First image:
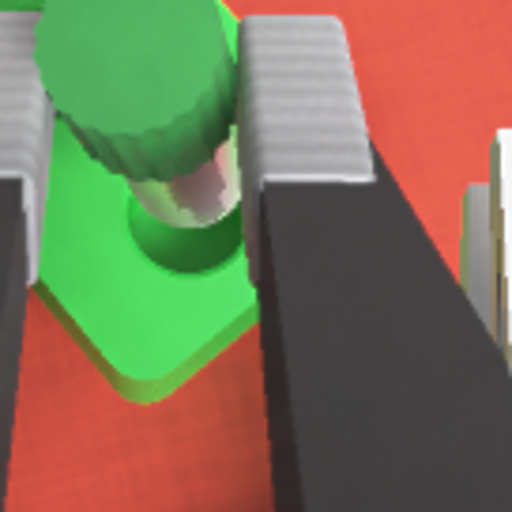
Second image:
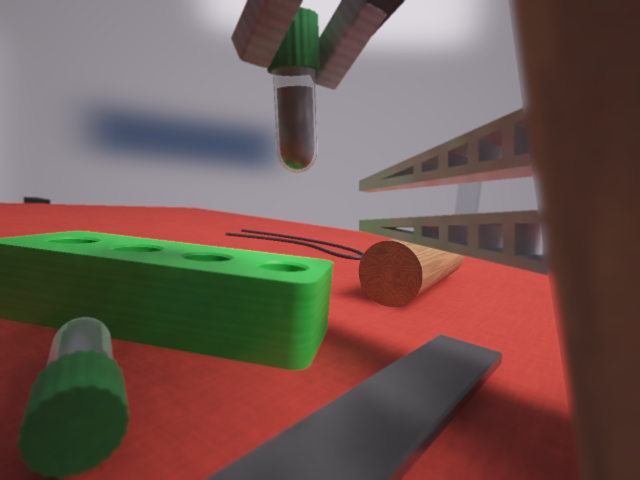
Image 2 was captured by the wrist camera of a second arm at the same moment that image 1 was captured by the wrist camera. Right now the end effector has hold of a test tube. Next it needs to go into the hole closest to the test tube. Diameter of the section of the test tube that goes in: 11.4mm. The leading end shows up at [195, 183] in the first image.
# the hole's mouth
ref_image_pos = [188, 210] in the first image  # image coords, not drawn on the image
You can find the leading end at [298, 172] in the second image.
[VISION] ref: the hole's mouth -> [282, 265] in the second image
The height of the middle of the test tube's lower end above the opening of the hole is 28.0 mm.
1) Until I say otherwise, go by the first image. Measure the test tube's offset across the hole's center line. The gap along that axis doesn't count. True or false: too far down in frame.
True

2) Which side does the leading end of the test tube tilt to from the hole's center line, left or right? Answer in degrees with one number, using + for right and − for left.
9

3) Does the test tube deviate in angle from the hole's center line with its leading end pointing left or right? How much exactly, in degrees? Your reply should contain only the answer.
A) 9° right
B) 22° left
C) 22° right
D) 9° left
A

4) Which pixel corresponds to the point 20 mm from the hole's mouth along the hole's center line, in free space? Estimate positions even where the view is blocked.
[194, 163]

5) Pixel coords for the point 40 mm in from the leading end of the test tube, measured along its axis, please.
[128, 44]

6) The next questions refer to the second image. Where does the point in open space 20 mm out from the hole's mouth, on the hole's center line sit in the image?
[288, 199]

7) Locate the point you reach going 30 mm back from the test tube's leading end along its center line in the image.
[293, 59]

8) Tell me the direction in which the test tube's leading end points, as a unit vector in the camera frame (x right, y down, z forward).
[0.04, 0.98, 0.21]

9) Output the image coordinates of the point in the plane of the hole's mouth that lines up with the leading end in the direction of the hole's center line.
[290, 268]

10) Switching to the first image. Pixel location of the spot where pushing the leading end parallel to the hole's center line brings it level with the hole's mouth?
[186, 246]
